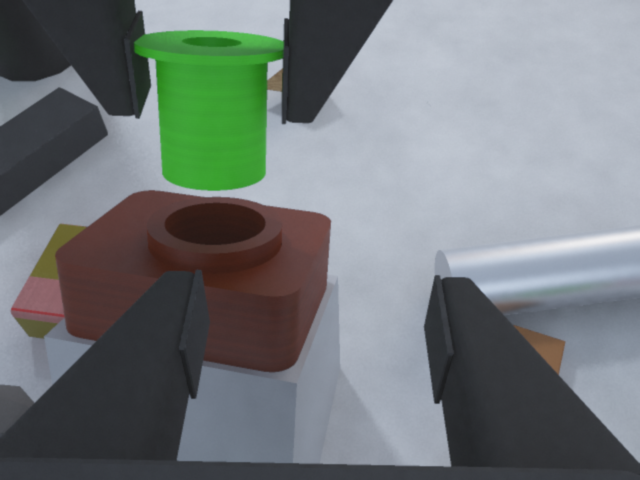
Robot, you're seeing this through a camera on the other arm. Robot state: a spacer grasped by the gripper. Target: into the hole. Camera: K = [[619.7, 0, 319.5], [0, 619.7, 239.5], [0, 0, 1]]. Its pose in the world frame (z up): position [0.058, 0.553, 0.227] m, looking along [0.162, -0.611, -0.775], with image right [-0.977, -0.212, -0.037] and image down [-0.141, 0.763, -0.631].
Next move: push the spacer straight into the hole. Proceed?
Yes. It's lined up and straight, so guide it straight in.
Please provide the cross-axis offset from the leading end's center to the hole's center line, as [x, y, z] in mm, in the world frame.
[0.0, 0.1, 0.0]
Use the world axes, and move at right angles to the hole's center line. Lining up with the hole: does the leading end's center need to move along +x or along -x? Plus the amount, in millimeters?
0.0 mm
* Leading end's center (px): (214, 171)
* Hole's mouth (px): (215, 222)
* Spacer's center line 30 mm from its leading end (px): (212, 52)
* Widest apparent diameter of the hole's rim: 101 px
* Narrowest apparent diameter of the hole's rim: 42 px
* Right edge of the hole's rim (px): (265, 221)
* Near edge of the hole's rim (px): (216, 244)
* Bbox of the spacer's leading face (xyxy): [162, 154, 265, 190]
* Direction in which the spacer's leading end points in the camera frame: [-0.06, 0.89, 0.44]
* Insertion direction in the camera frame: [-0.06, 0.89, 0.44]
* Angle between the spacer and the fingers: 14°
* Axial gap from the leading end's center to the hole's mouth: 14.5 mm
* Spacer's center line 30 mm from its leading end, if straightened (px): (212, 52)
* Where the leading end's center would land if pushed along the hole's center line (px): (215, 222)
